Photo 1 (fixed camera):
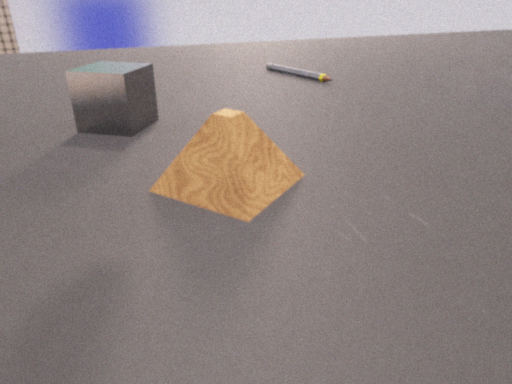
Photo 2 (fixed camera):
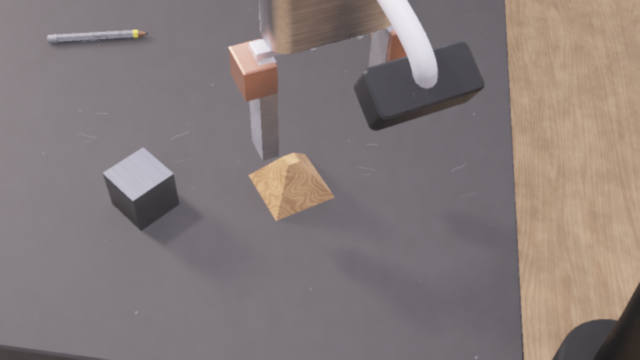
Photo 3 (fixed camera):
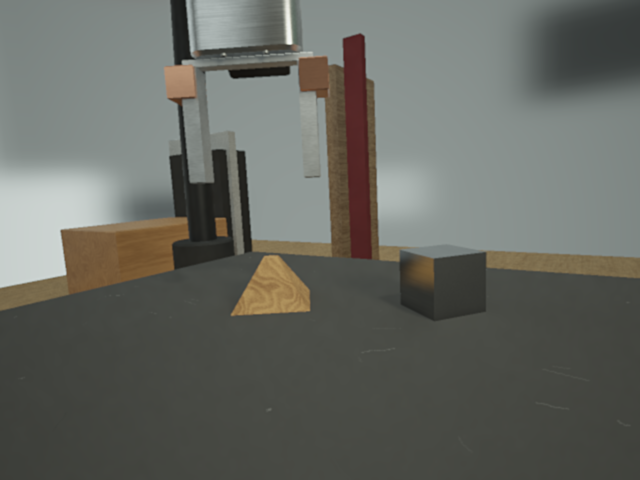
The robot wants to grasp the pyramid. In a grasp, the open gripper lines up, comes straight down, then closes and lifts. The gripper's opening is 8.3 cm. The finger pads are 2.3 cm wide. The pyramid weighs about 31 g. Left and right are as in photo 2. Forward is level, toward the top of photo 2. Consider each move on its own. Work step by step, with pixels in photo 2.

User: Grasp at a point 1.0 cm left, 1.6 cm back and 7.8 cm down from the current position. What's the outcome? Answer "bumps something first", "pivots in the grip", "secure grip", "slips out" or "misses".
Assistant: Open fingertips: (263, 223) and (353, 193)
Their height above the table: 2.1 cm
Way in: clear.
Between the pads: nothing. They close 1.6 cm to the side of it.
Answer: misses

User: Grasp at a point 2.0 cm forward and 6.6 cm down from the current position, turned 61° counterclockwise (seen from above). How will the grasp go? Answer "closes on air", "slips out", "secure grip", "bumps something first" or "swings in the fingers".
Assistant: Open fingertips: (316, 204) and (325, 133)
Their height above the table: 3.3 cm
Way in: clear.
Between the pads: nothing. They close 0.4 cm to the side of it.
Answer: closes on air
